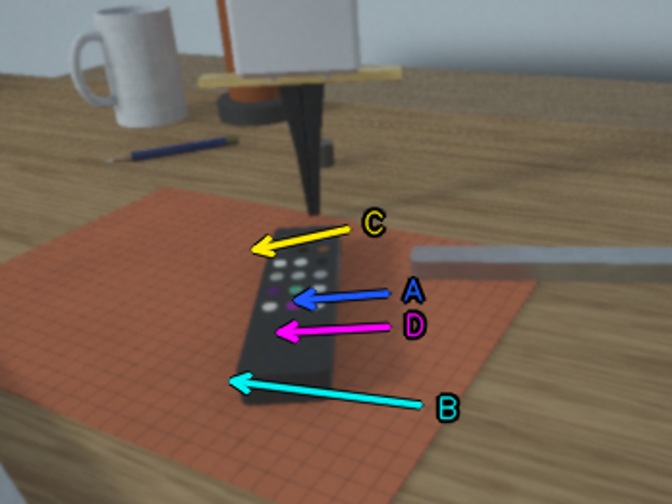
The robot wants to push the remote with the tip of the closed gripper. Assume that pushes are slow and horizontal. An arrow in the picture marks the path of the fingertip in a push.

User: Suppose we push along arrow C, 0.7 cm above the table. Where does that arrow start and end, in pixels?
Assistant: From (347, 229) to (255, 249)

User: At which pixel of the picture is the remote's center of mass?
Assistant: (298, 299)

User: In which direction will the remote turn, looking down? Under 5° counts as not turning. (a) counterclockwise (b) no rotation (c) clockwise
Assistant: a
